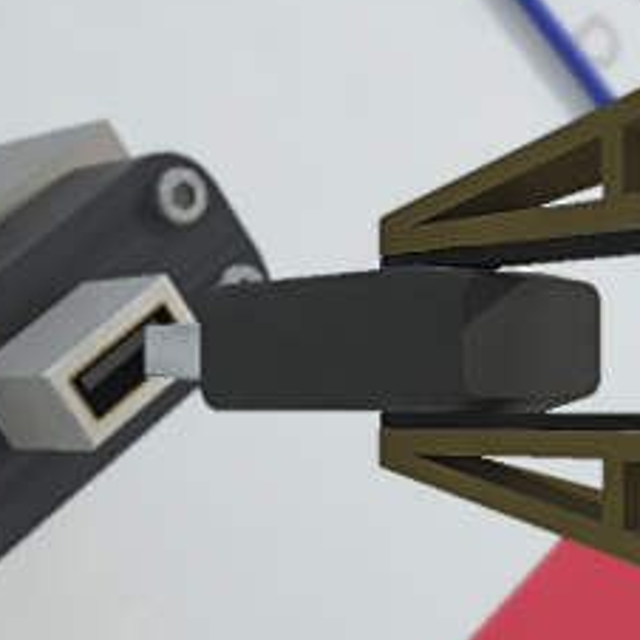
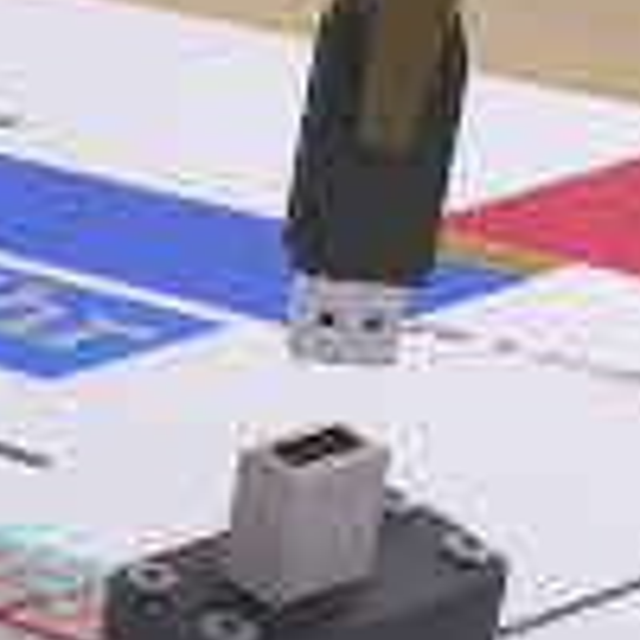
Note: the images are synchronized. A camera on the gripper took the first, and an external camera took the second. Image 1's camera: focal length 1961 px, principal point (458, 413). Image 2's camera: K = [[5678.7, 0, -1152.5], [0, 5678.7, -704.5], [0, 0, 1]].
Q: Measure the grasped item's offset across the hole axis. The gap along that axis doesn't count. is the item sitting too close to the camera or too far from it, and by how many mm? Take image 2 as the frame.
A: too far from the camera, 0.7 mm
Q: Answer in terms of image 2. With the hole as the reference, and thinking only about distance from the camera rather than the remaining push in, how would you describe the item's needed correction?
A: Closer to the camera
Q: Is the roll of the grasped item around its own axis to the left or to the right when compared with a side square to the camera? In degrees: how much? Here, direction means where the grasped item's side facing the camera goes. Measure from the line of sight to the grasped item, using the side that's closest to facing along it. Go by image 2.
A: Unclear from this view: probably between 5° left and 23° right. I'd look again from closer, or from another side.
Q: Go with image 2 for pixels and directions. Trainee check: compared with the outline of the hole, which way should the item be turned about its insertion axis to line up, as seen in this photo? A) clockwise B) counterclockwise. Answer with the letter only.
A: B
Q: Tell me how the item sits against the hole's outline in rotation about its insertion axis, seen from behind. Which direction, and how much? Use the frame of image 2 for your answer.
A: Clockwise, 37 degrees
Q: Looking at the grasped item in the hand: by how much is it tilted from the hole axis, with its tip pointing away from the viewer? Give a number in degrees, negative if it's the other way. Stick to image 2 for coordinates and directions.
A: 0
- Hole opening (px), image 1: (130, 361)
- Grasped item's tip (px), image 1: (203, 353)
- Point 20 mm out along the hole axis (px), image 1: (246, 356)
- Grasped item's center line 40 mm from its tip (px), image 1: (489, 340)
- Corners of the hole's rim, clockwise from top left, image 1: (69, 380), (163, 302), (189, 343), (97, 421)
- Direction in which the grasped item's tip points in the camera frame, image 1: [-0.62, 0.00, 0.78]
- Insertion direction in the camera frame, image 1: [-0.62, 0.00, 0.78]
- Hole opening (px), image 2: (316, 447)
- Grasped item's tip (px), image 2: (338, 356)
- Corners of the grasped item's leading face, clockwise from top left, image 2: (283, 341), (387, 352), (394, 370), (290, 360)
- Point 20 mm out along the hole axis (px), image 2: (343, 293)
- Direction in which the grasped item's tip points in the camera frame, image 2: [-0.08, 0.95, 0.31]
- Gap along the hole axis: 11.7 mm
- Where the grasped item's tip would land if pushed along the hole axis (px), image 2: (323, 445)
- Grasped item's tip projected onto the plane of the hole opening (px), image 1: (138, 356)
